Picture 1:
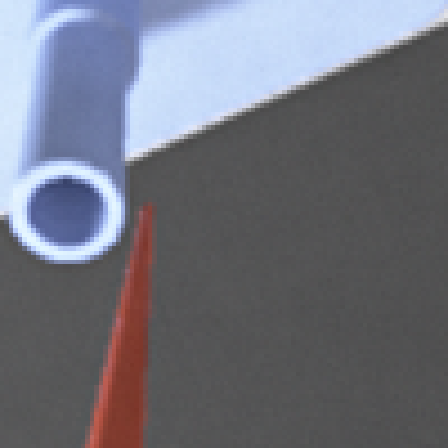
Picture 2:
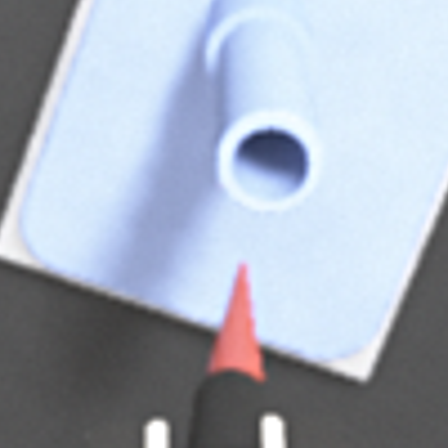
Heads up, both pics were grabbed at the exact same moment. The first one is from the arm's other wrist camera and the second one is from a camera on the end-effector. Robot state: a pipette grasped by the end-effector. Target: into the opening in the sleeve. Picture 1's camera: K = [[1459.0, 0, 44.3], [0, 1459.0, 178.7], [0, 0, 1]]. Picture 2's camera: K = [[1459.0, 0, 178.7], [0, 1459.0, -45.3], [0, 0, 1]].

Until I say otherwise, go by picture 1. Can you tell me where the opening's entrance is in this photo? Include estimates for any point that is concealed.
(67, 212)
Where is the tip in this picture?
(148, 208)
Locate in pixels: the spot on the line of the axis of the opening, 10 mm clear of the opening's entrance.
(63, 248)
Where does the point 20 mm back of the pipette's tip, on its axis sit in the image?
(135, 306)
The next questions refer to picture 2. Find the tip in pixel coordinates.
(242, 266)
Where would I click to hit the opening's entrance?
(270, 164)
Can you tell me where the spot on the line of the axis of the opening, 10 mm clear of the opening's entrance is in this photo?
(273, 189)
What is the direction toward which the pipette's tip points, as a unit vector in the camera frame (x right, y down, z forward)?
[0.07, -0.06, 1.00]
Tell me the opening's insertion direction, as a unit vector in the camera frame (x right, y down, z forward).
[0.03, -0.22, 0.98]
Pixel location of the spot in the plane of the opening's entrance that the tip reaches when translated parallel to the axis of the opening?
(242, 240)
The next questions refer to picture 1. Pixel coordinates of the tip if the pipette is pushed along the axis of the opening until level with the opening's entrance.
(148, 176)
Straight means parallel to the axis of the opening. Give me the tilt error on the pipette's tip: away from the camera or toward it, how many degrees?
Toward the camera, 8°
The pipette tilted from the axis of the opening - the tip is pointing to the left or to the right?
Right
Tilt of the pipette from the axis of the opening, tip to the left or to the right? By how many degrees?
4° right
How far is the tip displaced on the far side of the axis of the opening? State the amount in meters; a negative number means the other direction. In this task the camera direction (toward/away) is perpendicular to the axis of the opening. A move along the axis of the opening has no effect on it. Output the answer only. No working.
-0.0064
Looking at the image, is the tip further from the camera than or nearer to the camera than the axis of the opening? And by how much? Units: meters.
0.0064 m nearer
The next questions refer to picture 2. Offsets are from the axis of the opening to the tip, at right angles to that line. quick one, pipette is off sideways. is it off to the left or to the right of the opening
to the left
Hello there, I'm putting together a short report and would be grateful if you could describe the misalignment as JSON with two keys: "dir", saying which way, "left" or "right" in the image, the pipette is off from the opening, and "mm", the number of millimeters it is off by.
{"dir": "left", "mm": 4.9}
